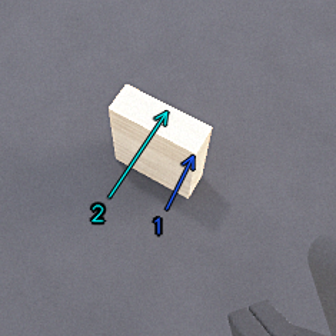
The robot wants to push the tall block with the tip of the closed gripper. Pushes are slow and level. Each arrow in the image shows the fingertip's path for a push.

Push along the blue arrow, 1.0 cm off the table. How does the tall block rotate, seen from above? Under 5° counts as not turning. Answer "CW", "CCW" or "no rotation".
CCW
